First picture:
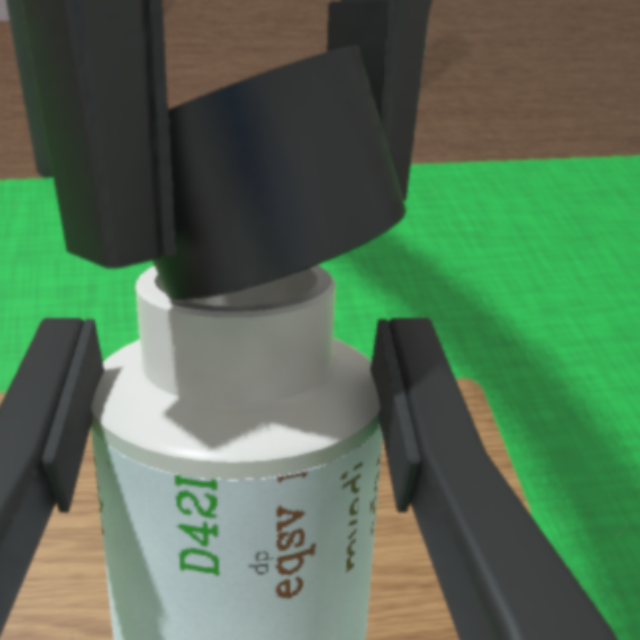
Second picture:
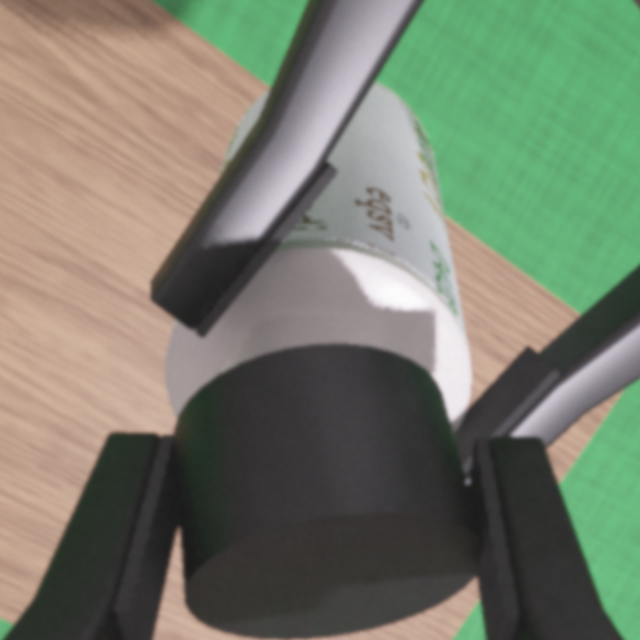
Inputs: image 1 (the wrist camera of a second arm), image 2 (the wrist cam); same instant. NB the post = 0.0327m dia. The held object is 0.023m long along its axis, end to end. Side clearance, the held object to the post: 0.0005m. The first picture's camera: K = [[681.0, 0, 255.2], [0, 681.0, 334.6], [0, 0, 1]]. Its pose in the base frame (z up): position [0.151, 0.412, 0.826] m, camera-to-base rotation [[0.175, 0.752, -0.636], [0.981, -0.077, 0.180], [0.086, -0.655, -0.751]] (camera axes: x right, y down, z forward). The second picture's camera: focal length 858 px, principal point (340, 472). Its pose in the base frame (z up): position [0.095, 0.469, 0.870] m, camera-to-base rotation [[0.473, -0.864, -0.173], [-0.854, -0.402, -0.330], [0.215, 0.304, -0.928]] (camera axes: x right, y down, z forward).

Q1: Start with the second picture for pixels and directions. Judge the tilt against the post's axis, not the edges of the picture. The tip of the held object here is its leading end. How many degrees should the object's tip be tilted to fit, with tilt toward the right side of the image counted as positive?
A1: 11°

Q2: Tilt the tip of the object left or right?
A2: Right

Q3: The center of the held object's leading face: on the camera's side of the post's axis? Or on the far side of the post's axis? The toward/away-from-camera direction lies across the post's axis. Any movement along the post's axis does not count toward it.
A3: Camera's side

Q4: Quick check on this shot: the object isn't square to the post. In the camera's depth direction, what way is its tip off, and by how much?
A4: Toward the camera, 18°

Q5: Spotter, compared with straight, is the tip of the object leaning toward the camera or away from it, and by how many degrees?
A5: Toward the camera, 18°
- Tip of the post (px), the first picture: (236, 277)
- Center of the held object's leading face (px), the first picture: (284, 252)
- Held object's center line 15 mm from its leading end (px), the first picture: (250, 154)
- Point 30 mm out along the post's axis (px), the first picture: (233, 83)
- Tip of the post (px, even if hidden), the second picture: (313, 460)
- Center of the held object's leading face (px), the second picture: (311, 429)
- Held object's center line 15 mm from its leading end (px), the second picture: (326, 525)
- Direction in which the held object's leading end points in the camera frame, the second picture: [-0.15, -0.85, 0.50]
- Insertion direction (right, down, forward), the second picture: [0.02, -0.65, 0.76]
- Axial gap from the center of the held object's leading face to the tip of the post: 6.7 mm
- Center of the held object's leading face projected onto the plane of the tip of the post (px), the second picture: (313, 400)
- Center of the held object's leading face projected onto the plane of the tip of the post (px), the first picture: (283, 294)

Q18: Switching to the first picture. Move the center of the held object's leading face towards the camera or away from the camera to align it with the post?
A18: Away
